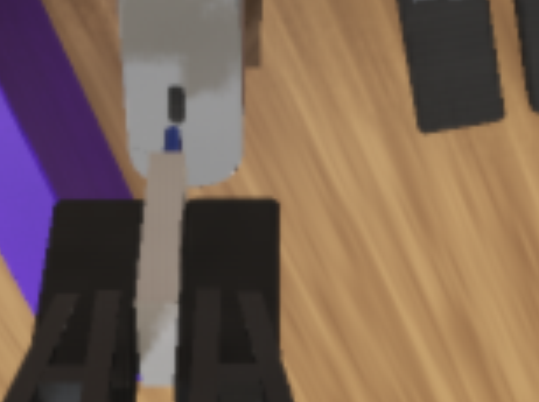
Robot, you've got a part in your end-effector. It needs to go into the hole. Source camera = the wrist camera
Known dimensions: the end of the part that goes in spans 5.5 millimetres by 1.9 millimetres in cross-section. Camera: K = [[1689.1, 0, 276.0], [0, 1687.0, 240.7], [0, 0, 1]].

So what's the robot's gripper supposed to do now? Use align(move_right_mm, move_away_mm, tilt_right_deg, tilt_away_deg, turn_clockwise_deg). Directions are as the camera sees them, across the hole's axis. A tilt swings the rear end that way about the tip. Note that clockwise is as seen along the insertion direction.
align(0.0, 0.0, 0, 0, 0)
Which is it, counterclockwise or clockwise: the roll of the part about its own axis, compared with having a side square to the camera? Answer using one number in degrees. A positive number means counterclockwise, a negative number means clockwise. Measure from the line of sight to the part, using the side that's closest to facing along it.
6
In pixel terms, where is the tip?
(173, 144)
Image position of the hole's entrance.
(176, 104)
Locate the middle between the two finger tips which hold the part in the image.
(167, 222)
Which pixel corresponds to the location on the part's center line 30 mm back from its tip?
(160, 310)
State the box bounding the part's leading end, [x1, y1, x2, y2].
[164, 125, 182, 162]
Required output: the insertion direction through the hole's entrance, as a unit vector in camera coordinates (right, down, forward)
[0.00, -0.62, 0.78]
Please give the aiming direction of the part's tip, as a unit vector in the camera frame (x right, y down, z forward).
[0.00, -0.62, 0.78]
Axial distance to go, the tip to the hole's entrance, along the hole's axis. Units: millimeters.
8.3 mm
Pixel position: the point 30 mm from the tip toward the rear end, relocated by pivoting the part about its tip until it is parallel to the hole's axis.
(160, 310)
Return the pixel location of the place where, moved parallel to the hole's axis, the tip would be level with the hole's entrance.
(176, 104)
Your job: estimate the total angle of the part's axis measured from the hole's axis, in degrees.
0°
